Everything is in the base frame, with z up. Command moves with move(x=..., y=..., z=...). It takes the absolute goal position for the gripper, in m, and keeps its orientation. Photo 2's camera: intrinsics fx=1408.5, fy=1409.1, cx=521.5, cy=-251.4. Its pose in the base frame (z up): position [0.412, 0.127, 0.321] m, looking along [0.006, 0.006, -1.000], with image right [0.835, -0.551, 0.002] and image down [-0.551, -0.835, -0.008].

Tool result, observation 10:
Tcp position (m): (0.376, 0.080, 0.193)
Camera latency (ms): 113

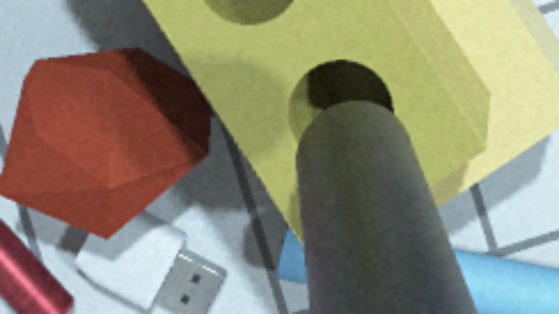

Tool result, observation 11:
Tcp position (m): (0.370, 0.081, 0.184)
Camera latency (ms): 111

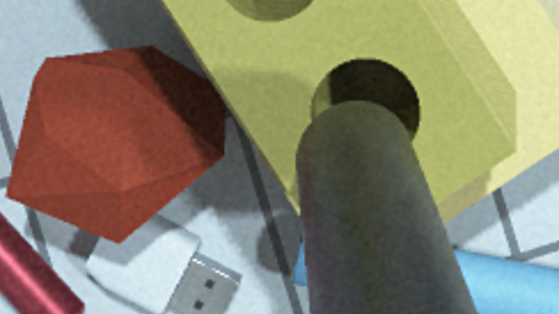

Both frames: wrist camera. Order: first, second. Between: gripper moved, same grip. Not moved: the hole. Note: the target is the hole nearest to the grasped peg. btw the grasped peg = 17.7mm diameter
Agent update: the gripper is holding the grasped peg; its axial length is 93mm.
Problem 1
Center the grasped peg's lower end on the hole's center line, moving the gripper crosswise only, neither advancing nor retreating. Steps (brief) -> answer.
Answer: Now at (0.370, 0.081, 0.184)
Move by (0.001, 0.002, 0.000)
x: 0.370 + 0.001 = 0.371
y: 0.081 + 0.002 = 0.083
z: 0.184 + 0.000 = 0.184
=> move(x=0.371, y=0.083, z=0.184)

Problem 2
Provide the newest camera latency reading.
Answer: 111 ms

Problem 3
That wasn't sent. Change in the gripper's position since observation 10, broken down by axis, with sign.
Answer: (-0.006, 0.001, -0.009)
